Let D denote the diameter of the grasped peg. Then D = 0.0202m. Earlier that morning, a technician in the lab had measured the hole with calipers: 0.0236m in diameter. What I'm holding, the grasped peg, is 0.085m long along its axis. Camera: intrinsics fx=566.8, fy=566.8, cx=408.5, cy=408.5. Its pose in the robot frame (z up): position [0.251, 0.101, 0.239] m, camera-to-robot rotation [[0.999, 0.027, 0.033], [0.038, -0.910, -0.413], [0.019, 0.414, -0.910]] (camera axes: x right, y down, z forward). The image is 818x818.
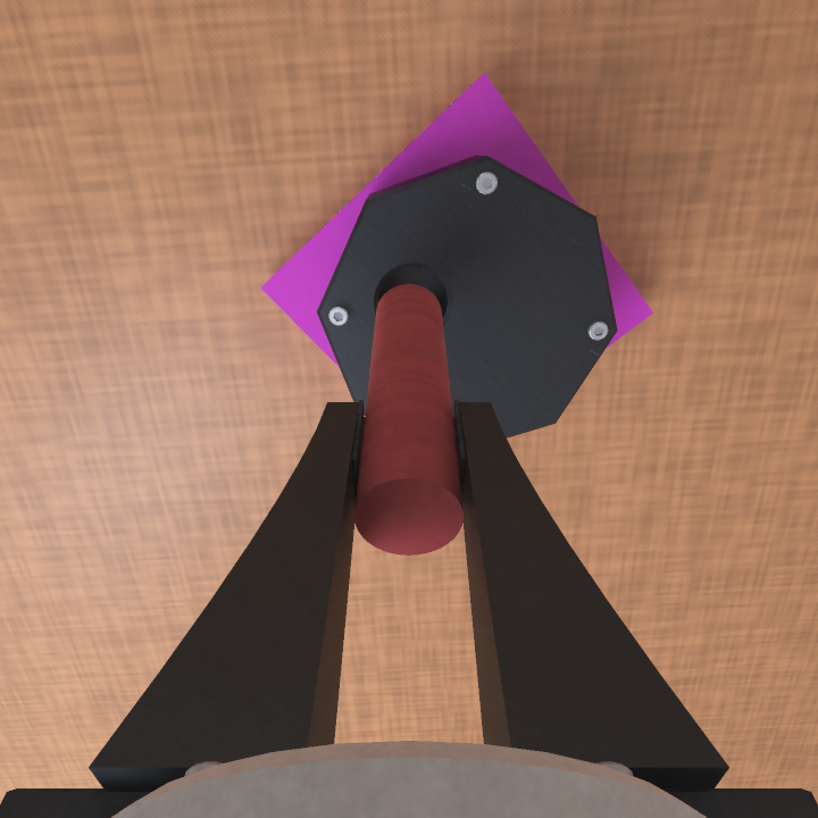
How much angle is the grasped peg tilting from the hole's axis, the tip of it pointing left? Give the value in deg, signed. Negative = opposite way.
-1
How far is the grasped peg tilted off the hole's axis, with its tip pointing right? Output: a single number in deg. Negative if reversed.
1
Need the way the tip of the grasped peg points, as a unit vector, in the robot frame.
[0.01, 0.19, -0.98]
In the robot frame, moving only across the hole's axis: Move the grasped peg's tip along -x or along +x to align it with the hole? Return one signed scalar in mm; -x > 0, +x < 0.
-1.9
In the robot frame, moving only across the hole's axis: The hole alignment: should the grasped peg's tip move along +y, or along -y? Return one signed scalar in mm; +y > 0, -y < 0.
-1.0
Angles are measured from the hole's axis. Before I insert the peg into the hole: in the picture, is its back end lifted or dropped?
Dropped
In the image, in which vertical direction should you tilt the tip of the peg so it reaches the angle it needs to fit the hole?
Down
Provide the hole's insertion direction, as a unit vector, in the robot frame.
[0.00, 0.00, -1.00]
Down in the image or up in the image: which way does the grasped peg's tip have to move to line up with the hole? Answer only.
Down
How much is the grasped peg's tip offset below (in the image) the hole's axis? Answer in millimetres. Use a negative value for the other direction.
-1.0
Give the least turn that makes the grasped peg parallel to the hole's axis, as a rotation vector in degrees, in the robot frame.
[-11, 1, 0]
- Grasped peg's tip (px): [408, 315]
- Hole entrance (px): [413, 303]
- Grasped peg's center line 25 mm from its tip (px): [408, 355]
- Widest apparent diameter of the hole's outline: 69 px
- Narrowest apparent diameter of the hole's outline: 68 px
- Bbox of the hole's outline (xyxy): [378, 268, 447, 336]
